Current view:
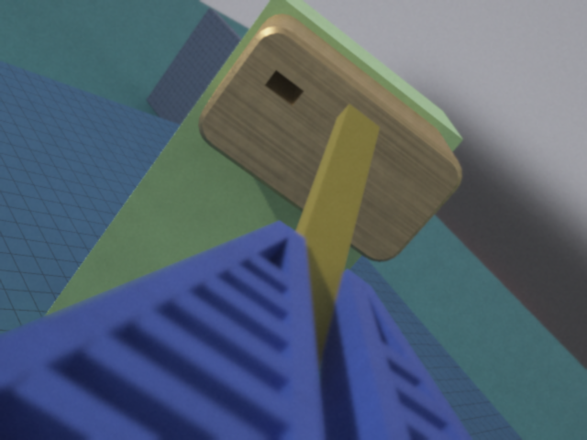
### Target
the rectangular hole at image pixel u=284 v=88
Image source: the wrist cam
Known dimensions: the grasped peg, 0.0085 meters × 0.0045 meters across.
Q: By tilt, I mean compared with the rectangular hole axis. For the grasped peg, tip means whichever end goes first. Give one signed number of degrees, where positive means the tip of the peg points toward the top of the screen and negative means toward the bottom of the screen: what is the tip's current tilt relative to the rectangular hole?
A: 13

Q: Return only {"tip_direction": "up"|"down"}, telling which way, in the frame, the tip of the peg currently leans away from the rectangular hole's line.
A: {"tip_direction": "up"}

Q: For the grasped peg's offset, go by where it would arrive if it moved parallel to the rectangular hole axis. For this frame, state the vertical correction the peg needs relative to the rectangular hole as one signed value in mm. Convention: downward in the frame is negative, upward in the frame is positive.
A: +1.5 mm

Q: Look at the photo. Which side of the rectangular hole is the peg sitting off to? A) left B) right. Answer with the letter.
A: B

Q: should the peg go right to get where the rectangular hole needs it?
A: no

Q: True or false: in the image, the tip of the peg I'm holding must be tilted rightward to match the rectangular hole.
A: False

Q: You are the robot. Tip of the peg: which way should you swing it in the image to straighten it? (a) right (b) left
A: b
